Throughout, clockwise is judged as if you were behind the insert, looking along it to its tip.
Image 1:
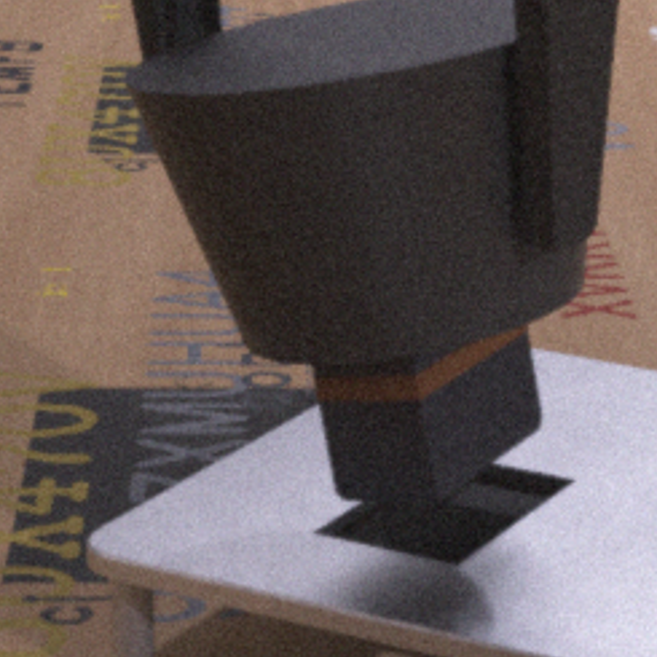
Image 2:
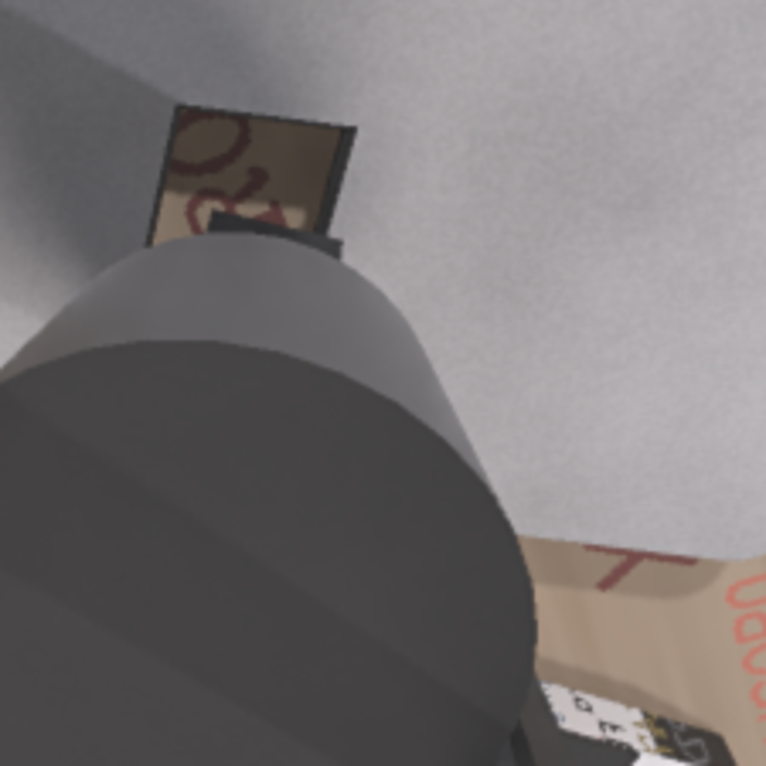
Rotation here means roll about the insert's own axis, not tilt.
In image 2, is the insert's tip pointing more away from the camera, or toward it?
away
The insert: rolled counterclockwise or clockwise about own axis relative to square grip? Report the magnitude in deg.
counterclockwise, 13°
